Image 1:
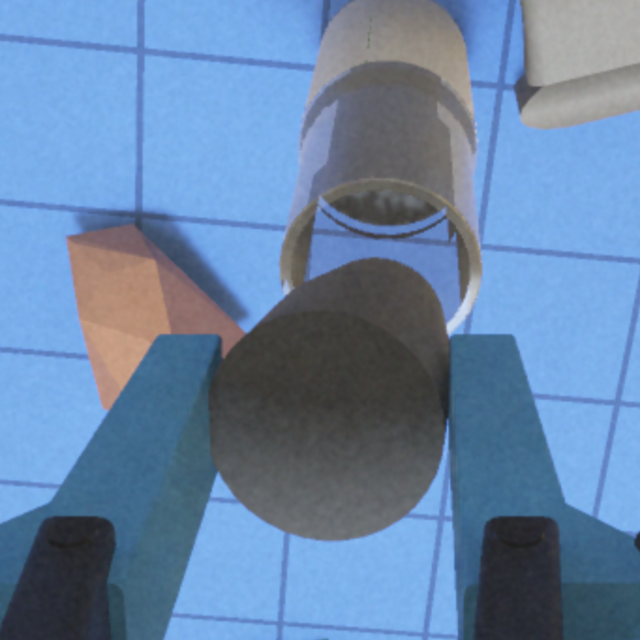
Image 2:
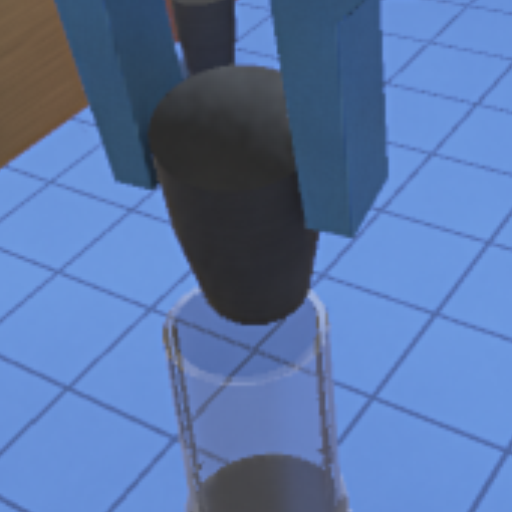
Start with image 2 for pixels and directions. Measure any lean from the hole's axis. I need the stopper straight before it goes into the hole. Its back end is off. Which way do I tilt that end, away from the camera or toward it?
Away from the camera.
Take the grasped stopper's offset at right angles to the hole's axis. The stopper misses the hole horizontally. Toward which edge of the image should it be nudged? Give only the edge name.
left
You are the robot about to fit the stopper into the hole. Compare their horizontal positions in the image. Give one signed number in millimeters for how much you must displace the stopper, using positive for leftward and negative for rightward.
+3.2 mm
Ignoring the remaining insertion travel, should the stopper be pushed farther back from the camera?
No.
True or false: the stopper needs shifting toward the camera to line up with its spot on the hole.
True
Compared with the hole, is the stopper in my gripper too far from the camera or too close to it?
It's too far from the camera.
